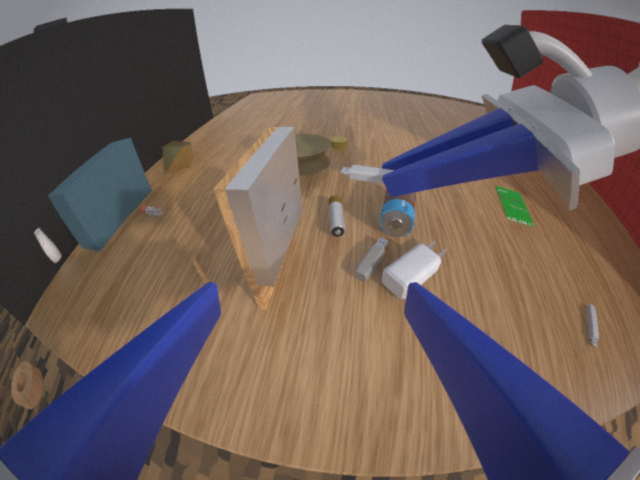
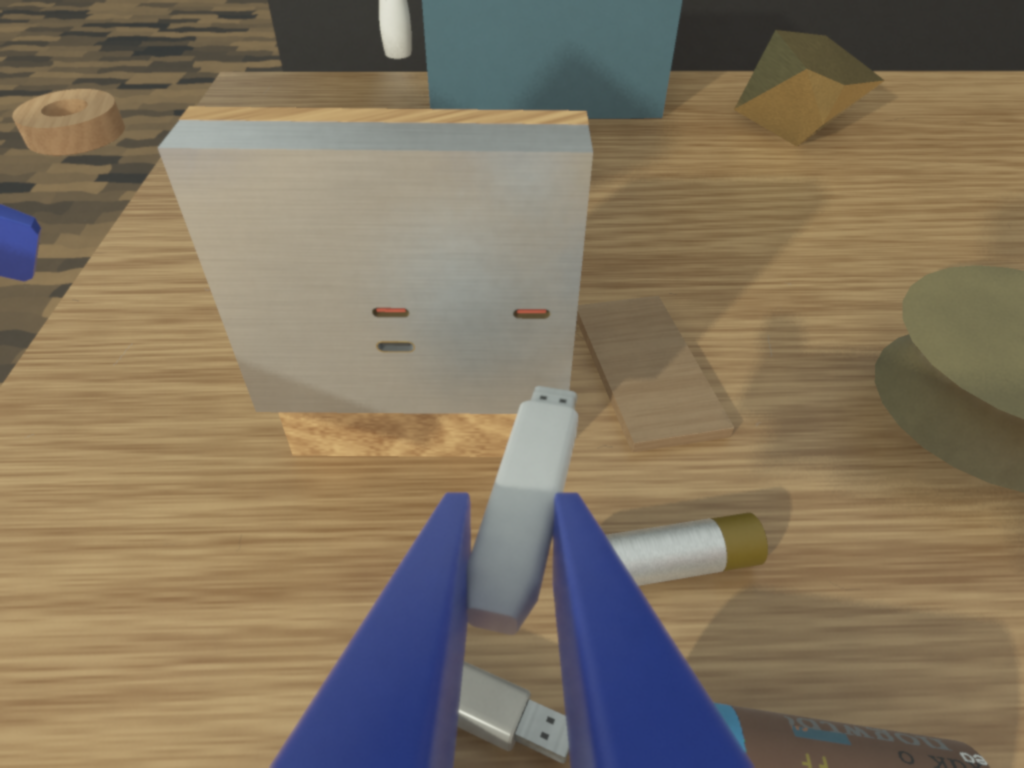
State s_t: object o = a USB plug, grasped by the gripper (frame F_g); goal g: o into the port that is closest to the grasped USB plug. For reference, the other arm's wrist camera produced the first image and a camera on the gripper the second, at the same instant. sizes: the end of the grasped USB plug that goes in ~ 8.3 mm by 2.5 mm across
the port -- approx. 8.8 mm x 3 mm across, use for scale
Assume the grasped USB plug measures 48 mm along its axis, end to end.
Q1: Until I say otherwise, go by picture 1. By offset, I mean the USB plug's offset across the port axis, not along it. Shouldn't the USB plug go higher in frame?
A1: No
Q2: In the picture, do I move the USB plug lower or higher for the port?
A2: Move it lower in the picture.
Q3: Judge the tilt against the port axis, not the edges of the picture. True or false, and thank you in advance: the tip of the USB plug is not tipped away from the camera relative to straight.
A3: False
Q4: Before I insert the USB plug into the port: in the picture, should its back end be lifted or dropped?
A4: Lifted
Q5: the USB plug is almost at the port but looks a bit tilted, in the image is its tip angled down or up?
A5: its tip is angled up.
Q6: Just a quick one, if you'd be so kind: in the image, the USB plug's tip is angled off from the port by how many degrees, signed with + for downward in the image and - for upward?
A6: -4°
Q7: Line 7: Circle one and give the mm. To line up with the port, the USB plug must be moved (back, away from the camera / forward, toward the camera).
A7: Back, away from the camera, 2 mm
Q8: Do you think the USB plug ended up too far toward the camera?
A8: Yes
